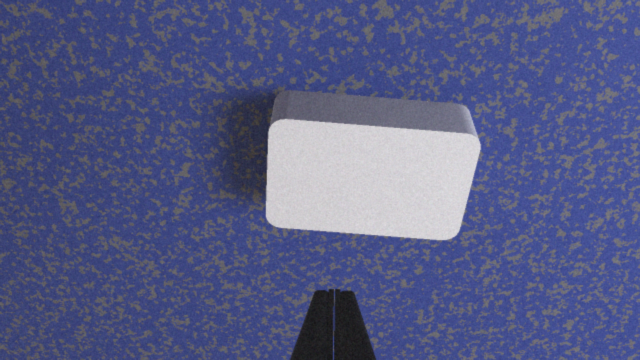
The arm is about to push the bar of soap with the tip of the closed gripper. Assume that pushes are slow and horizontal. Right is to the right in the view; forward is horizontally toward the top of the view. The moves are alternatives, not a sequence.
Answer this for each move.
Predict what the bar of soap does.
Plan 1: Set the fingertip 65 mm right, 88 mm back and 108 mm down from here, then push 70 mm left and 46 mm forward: It slides, and turns clockwise by about 10° (seen from above).
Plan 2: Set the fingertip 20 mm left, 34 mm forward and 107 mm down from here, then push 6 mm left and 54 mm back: It slides, and turns counterclockwise by about 15° (seen from above).
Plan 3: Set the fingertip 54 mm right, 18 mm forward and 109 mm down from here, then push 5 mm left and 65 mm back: It slides, and turns clockwise by about 35° (seen from above).
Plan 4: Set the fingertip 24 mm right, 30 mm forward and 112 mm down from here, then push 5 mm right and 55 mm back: It slides, and turns clockwise by about 15° (seen from above).
